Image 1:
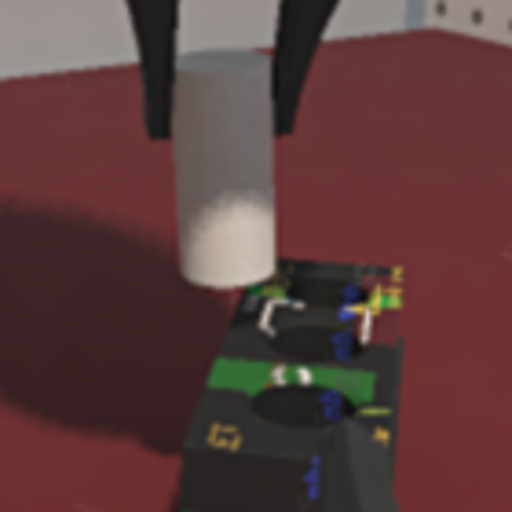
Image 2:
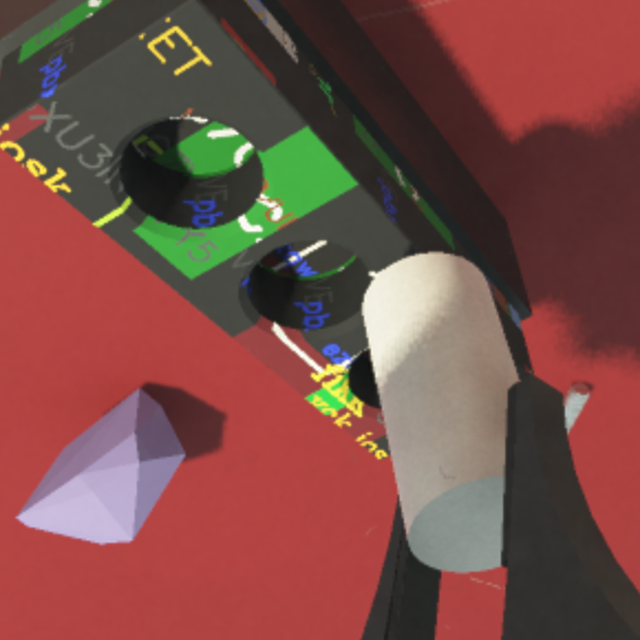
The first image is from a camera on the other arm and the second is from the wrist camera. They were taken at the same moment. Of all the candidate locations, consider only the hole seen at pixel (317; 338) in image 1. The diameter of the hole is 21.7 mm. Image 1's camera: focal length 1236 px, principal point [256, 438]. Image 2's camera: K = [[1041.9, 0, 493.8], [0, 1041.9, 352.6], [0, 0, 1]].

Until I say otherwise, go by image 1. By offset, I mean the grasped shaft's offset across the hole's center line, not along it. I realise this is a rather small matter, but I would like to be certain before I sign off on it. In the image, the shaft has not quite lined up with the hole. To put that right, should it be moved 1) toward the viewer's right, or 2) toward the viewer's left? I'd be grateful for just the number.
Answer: 1
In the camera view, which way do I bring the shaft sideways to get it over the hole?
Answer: To the right
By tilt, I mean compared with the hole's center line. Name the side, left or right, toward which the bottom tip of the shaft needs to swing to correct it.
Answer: left
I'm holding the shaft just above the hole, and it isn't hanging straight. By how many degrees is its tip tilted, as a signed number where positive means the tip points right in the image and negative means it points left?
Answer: 4°
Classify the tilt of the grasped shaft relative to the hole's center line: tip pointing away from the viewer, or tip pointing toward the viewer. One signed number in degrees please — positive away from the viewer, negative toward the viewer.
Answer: 1
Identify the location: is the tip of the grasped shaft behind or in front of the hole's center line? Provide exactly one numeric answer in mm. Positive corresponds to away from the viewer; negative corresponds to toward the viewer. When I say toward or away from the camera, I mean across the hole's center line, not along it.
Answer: 4
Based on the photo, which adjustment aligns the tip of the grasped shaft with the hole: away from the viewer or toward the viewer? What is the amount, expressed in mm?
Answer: Toward, 4 mm
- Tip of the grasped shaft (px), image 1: [228, 268]
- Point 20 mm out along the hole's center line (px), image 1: [322, 254]
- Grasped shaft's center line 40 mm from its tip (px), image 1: [220, 86]
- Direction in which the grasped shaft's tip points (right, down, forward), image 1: [0.03, 0.87, 0.50]
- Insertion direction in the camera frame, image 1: [-0.04, 0.88, 0.48]
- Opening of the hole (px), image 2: [310, 293]
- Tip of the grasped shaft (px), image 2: [426, 302]
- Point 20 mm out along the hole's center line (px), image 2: [317, 378]
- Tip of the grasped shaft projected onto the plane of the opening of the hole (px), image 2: [415, 244]
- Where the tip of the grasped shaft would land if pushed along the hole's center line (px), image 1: [226, 327]
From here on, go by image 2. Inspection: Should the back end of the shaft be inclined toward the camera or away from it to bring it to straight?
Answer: The back end should be inclined 3° away from the camera.
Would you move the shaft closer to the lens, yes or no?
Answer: No
